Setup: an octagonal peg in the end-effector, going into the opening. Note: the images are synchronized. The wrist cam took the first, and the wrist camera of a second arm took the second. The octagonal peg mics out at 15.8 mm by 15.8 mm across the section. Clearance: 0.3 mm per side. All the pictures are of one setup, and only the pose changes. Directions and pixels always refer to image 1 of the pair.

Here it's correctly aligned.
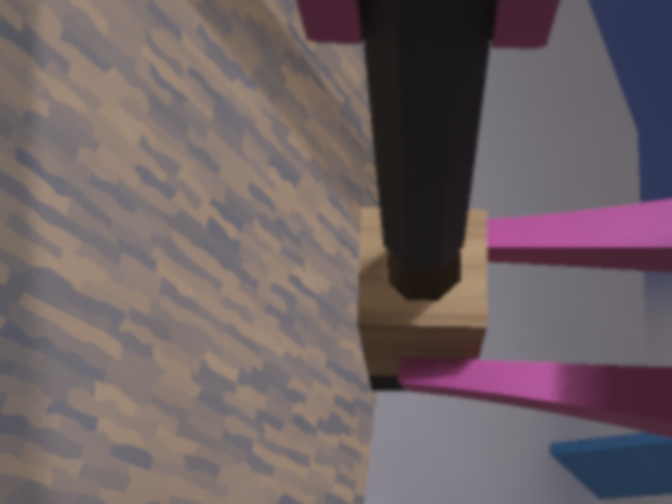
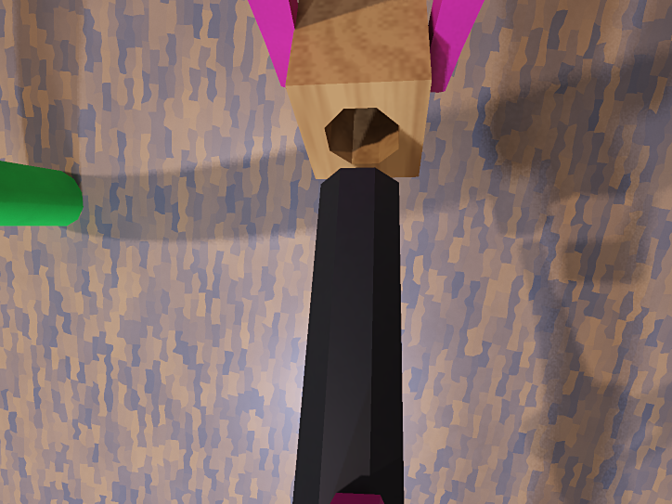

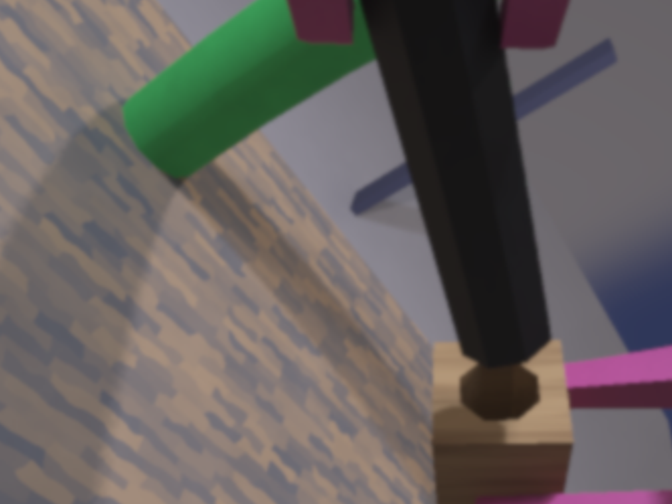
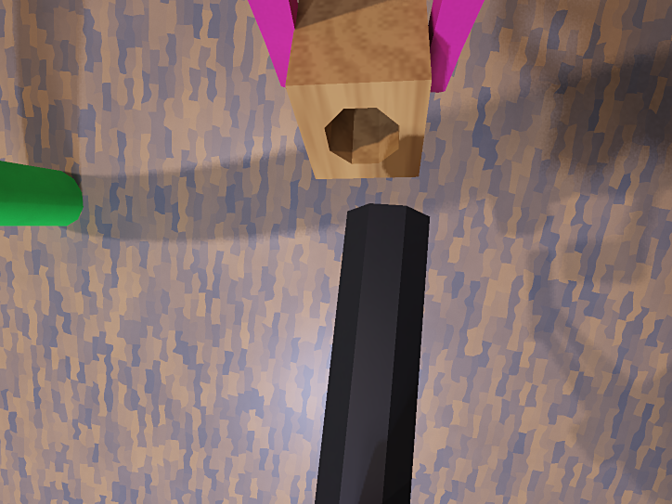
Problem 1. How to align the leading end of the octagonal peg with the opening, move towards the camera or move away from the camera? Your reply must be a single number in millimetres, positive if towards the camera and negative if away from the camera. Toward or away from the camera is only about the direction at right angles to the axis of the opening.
-5.7

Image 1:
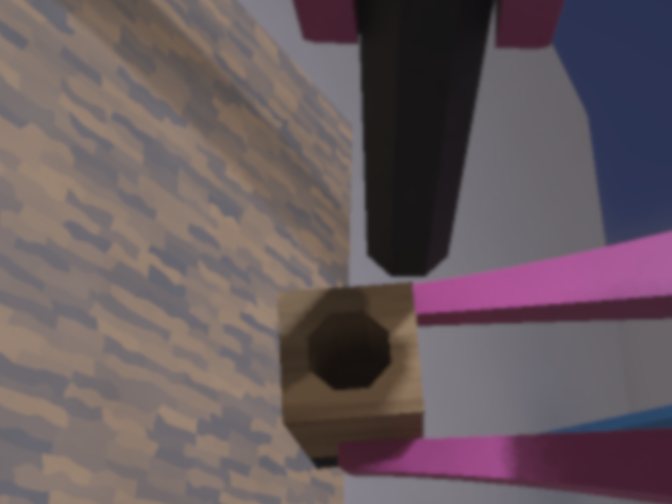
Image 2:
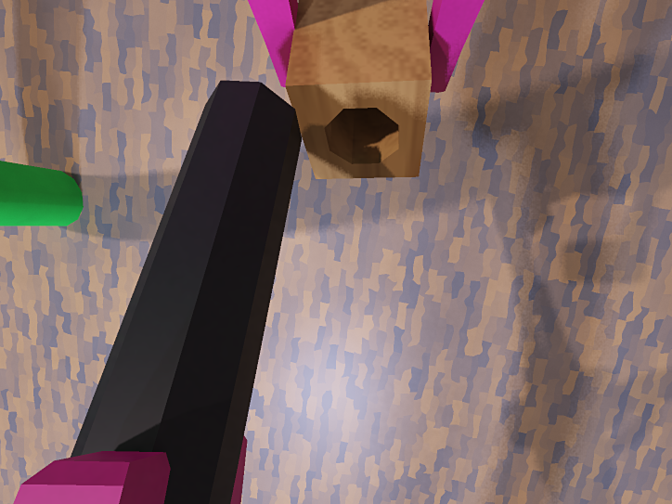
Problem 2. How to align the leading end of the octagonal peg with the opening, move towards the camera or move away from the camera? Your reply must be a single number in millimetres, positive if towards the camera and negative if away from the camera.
17.8

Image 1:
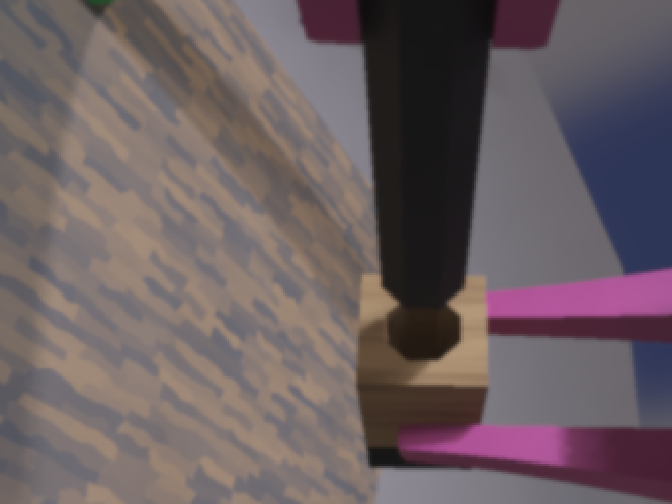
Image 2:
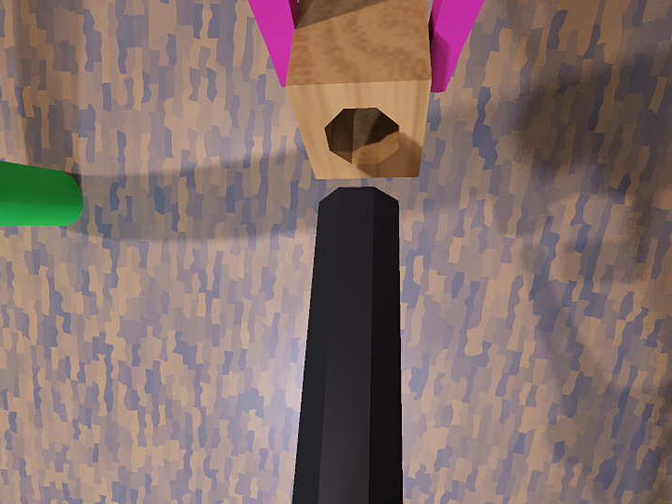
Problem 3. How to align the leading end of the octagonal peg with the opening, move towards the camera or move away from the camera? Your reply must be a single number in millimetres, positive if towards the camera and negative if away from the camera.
0.1
